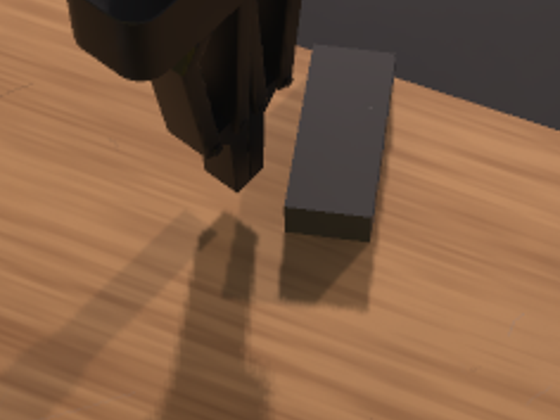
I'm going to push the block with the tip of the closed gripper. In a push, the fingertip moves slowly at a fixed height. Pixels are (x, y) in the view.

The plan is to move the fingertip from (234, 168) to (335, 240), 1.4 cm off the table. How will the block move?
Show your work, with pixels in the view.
In the view, it goes mostly right.
The center of mass is at (341, 141). Projected to the push's height, it's at (341, 134).
The push's line passes below the center of mass.
Pushing right, below the center of mass, turns it counterclockwise.
Answer: It slides, and turns counterclockwise by about 30° (seen from above).
